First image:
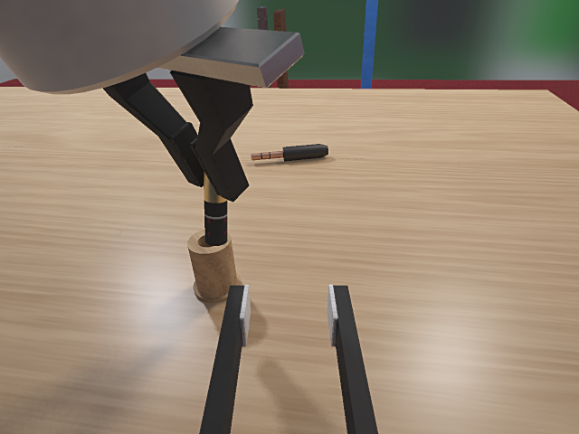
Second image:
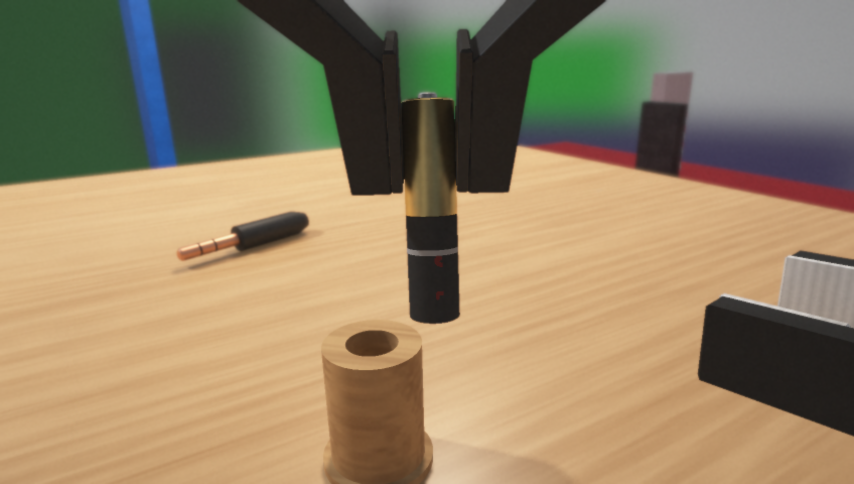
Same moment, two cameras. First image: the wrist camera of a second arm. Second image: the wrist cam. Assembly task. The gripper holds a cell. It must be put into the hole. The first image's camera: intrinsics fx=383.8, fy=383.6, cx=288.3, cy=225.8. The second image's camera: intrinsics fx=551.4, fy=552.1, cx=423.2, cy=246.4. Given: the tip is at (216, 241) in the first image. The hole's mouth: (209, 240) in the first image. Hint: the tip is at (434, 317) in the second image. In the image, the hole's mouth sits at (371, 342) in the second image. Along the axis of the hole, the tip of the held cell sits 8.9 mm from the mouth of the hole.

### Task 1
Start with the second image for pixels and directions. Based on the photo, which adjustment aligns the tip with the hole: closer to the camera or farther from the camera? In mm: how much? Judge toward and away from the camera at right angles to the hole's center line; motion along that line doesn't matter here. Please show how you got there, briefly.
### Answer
The second image: tip at (434, 317), hole at (371, 342)
The first image: tip at (216, 241), hole at (209, 240)
Let g be the gap along the axis, d the offset away from the second image's camera, and s the offset to the right in the second image
s ≈ 13.8 mm
In the second image it looks 4.2 mm out along the axis: 0.87 g + 0.49 d - 0.03 s = 4.2
In the first image it looks 3.1 mm across the axis (right is positive): 0.8 d + 0.6 s = 3.1
Solving: g = 9.0 mm, d = -6.5 mm
Final answer: 6.5 mm farther
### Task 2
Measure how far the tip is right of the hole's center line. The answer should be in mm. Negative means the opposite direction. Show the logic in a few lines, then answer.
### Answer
Tip at (434, 317), hole at (371, 342)
Gap along the axis ≈ 8.9 mm
Pushed straight in, it lands at (435, 354)
Its miss has a component of 63.0 px right
Scale that way ≈ 4.57 px/mm
Offset = 63.0 / 4.57 = 13.8 mm
Final answer: 13.8
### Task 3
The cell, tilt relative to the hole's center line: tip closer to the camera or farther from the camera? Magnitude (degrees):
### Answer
11° closer
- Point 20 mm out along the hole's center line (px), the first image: (203, 207)
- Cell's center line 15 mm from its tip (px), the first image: (216, 212)
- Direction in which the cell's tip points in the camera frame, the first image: [-0.07, 0.90, 0.42]
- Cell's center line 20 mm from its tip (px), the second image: (431, 221)
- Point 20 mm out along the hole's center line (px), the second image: (366, 259)
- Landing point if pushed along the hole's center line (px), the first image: (218, 256)
